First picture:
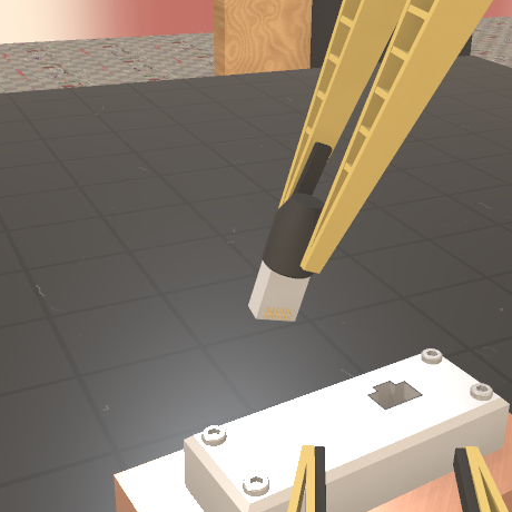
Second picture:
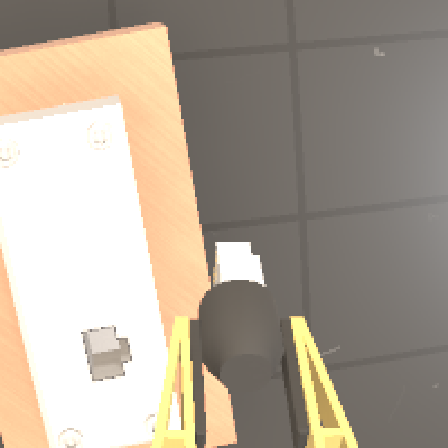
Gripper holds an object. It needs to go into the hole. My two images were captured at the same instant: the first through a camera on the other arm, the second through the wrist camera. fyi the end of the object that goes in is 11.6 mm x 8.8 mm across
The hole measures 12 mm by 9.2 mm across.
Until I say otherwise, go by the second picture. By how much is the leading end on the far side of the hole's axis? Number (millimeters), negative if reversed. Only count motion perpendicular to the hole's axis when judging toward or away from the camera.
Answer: -19.1
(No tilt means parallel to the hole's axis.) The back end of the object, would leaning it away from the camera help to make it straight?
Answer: No
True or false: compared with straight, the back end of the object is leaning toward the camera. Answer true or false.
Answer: false
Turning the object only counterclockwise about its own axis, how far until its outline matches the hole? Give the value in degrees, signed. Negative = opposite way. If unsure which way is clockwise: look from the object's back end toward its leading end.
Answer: +10.6
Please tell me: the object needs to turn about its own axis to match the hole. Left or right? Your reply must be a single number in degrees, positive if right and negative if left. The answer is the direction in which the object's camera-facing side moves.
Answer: -10.6
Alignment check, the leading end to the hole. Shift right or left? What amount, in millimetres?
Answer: Left, 30.7 mm
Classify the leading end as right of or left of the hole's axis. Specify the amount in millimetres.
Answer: Right, 30.7 mm
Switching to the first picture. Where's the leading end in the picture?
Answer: (271, 314)
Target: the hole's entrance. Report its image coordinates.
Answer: (395, 395)
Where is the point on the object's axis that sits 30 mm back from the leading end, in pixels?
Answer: (303, 215)
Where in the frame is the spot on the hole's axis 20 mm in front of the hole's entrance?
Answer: (401, 329)
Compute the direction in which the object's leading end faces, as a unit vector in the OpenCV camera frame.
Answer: [-0.31, 0.89, 0.35]
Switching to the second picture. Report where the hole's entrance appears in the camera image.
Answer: (103, 353)
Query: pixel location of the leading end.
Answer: (230, 265)
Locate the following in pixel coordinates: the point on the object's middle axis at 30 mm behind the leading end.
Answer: (243, 358)
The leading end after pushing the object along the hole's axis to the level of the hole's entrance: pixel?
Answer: (219, 242)
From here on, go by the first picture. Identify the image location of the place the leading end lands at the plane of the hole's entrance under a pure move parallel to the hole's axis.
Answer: (270, 364)
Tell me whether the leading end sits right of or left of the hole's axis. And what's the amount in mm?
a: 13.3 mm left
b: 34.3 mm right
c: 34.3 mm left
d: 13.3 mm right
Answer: c
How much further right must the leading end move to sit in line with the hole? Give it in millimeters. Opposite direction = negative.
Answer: +34.3
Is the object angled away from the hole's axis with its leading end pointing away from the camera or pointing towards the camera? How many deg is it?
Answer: Towards, 2.8°
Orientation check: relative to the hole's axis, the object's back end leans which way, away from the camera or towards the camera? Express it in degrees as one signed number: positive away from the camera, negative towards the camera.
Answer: +2.8
